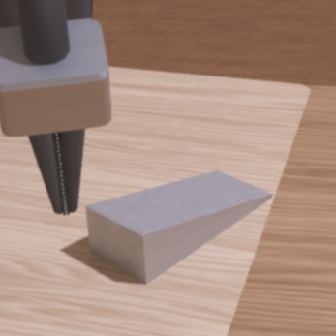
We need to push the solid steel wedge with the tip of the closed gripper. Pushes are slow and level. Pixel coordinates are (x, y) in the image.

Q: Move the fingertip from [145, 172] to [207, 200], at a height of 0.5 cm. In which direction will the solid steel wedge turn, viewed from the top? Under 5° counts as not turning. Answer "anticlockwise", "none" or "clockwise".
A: clockwise
